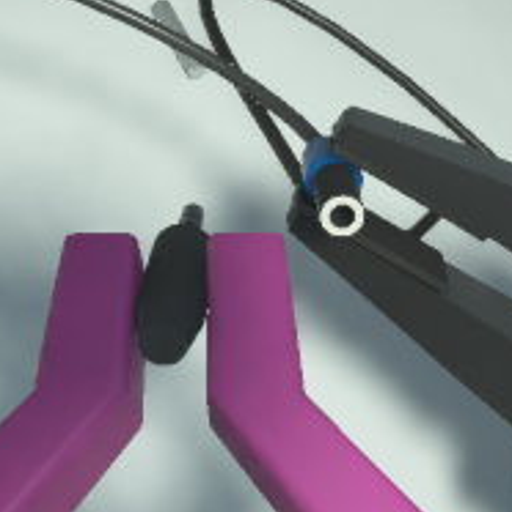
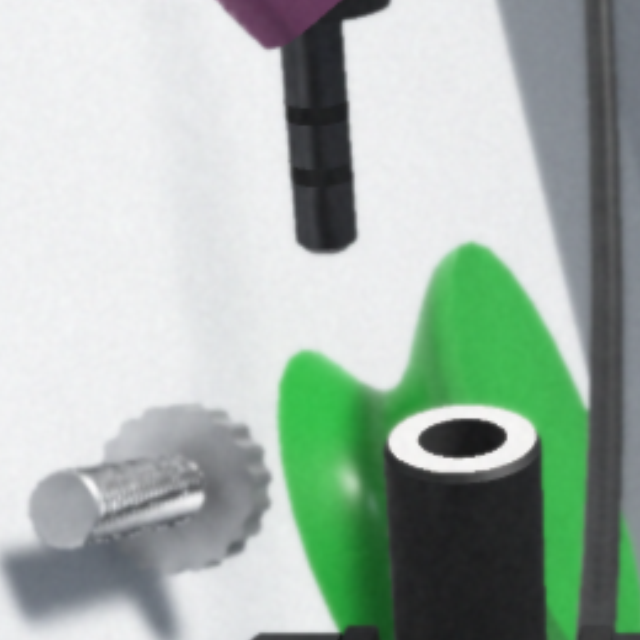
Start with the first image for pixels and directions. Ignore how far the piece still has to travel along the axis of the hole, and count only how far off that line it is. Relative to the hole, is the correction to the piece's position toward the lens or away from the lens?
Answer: Away from the lens
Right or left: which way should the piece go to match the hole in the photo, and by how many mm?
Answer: Right, 23.4 mm
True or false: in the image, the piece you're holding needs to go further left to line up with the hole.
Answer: False
